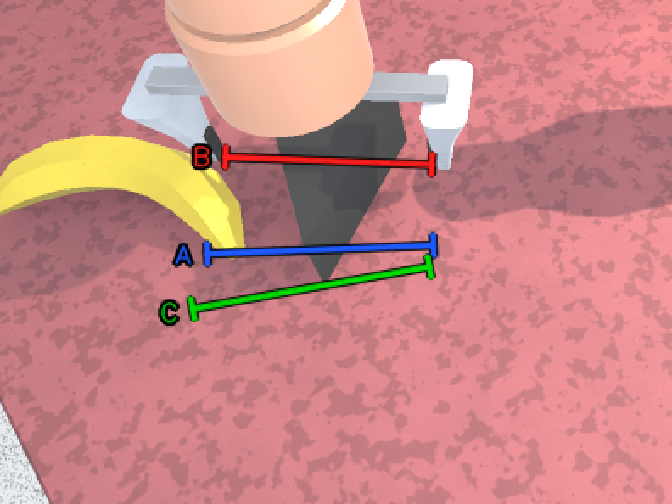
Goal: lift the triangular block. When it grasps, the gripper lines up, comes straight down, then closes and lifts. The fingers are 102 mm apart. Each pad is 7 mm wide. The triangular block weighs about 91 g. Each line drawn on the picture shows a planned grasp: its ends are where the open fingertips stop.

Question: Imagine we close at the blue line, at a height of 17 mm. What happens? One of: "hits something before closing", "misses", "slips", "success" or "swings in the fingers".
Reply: success
